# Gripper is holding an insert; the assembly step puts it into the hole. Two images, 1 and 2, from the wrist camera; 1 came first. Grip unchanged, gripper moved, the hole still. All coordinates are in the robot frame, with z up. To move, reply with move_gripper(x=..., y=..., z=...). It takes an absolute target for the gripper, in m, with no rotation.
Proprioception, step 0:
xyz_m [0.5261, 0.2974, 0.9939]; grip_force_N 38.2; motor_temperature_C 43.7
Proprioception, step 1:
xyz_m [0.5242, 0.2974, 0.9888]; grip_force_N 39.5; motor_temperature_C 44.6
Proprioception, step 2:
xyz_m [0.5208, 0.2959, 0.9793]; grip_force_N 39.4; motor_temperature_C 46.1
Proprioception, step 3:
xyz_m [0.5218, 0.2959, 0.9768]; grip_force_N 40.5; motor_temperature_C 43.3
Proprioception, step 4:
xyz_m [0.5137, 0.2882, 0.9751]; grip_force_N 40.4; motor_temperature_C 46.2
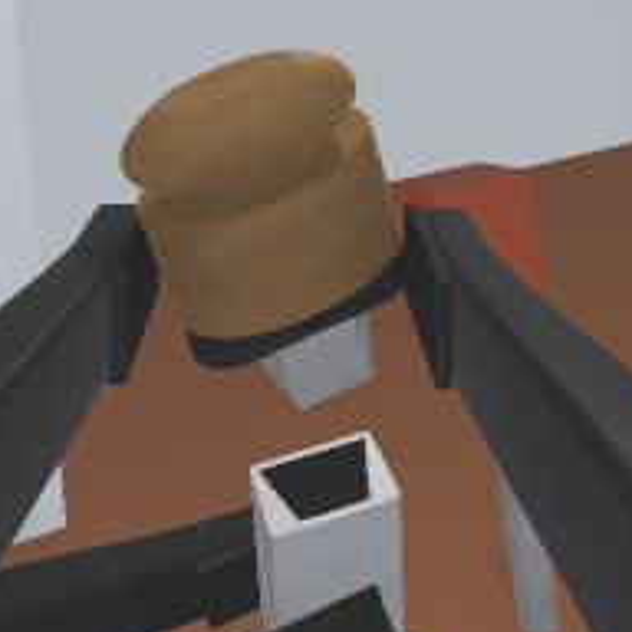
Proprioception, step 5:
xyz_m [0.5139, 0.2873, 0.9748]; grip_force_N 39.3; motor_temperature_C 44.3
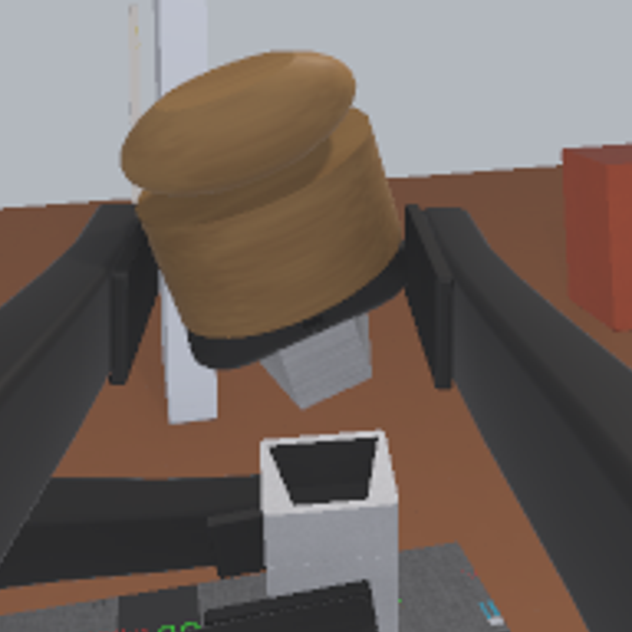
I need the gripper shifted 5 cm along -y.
move_gripper(x=0.5139, y=0.2373, z=0.9748)
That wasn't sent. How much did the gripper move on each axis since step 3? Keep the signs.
[-0.0079, -0.0086, -0.0020]
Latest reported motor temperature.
44.3 C
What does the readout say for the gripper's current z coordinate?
0.9748 m
